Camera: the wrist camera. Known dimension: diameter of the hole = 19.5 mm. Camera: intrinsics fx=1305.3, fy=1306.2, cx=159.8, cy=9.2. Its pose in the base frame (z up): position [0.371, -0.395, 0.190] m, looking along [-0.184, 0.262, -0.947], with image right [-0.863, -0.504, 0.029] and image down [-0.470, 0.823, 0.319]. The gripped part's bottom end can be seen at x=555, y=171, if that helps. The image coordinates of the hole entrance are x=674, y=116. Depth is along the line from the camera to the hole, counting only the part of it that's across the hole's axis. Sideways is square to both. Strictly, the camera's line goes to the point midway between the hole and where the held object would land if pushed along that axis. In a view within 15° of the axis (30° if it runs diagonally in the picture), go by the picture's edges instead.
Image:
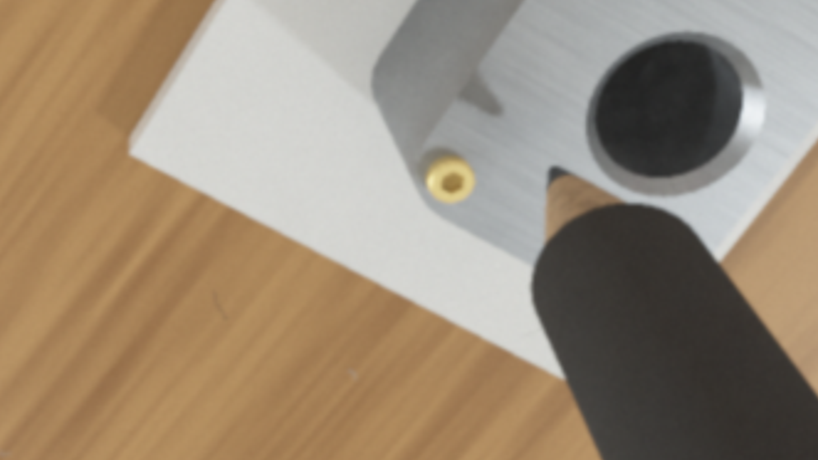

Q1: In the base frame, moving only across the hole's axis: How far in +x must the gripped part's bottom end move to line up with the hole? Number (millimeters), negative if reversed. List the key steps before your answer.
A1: Move right ≈ 15.8 mm, along [-0.30, -0.95, 0.00]
Move away from the camera ≈ 8.1 mm, along [-0.95, 0.30, 0.00]
x: 15.8 × -0.3 + 8.1 × -0.95 = -12.4 mm
So: -12.4
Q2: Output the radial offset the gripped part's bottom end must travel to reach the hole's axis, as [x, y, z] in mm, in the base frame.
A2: [-12.5, -12.6, 0.0]
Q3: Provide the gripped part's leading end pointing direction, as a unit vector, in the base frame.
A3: [-0.05, -0.03, -1.00]
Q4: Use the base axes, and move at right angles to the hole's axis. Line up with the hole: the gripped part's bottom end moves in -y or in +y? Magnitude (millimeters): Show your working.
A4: Move right ≈ 15.8 mm, along [-0.30, -0.95, 0.00]
Move away from the camera ≈ 8.1 mm, along [-0.95, 0.30, 0.00]
y: 15.8 × -0.95 + 8.1 × 0.3 = -12.6 mm
So: 12.6 mm -y
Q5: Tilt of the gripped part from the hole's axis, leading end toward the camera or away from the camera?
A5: Away
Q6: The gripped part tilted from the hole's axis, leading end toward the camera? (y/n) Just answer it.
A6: No
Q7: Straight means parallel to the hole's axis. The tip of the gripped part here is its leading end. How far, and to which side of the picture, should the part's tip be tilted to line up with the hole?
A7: 2° to the left
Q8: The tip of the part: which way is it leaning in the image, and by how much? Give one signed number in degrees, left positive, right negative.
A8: -2°
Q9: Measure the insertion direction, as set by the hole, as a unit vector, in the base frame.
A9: [0.00, 0.00, -1.00]
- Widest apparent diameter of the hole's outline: 156 px
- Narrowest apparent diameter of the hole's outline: 132 px
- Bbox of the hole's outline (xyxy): [599, 45, 750, 184]
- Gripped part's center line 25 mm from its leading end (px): x=615, y=274
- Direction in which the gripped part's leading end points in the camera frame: [0.03, -0.32, 0.95]
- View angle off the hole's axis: 32°
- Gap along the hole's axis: 6.4 mm
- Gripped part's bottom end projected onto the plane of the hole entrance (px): x=539, y=150
